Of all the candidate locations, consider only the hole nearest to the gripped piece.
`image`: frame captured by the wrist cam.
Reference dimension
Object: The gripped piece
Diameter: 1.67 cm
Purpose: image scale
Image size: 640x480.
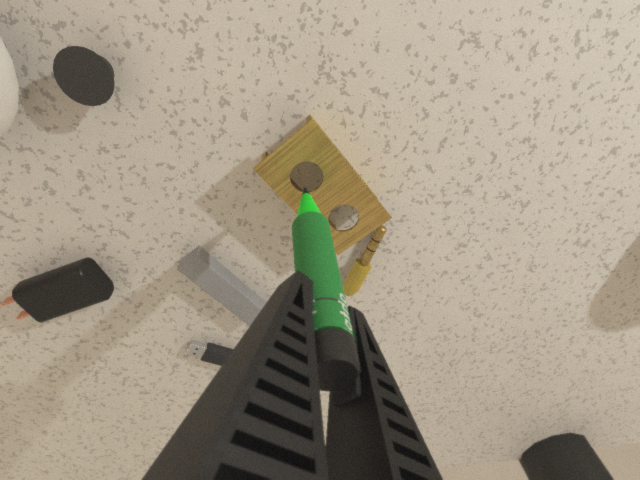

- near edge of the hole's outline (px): (304, 161)
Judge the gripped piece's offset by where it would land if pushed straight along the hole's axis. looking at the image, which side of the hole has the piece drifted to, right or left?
left
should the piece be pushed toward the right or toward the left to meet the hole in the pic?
toward the right
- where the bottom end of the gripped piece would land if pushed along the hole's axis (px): (304, 186)
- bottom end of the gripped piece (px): (305, 189)
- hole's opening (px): (306, 177)
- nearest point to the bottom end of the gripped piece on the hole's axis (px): (307, 180)
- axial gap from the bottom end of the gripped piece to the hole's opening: 3.3 mm
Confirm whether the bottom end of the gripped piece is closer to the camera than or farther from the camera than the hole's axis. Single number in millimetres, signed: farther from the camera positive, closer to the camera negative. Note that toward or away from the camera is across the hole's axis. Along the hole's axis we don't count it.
4.8
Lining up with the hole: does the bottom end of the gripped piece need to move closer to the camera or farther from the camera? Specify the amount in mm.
closer, 4.8 mm
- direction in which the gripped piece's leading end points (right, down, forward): [-0.10, -0.58, 0.81]
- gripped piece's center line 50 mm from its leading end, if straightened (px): (312, 242)
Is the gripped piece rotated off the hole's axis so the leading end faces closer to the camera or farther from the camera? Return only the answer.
closer
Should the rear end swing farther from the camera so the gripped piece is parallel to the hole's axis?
no
